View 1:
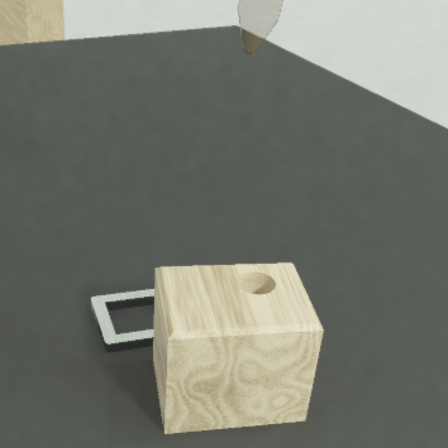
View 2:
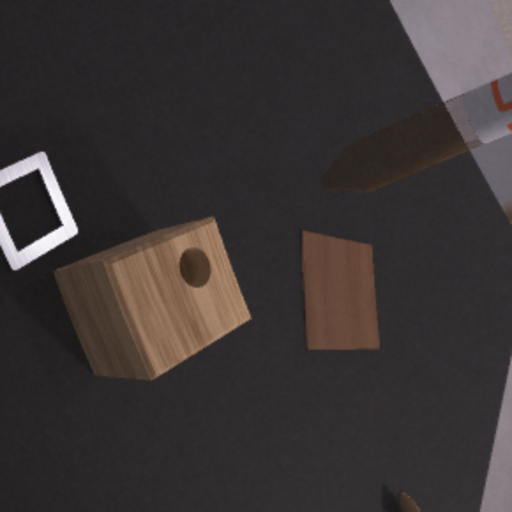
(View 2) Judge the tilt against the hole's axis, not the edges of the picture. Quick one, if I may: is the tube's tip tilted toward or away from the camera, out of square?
Toward
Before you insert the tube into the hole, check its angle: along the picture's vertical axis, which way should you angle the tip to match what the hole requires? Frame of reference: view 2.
Up
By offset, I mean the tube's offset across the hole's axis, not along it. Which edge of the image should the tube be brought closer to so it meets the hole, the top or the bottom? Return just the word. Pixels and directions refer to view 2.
bottom
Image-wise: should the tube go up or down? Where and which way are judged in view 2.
Down
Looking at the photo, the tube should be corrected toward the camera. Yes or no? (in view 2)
No
